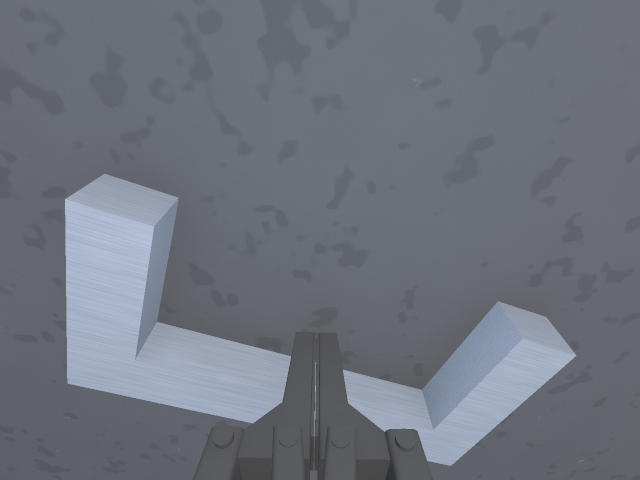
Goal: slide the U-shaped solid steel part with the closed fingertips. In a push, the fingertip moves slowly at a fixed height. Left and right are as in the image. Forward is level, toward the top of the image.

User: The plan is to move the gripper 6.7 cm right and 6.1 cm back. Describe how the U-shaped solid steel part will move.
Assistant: It slides, and turns clockwise by about 10° (seen from above).

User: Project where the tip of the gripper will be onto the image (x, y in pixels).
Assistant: (474, 448)

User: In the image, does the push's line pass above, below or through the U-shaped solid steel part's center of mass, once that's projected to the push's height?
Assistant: Above it

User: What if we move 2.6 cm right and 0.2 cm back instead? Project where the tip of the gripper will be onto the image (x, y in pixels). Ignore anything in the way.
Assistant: (393, 354)
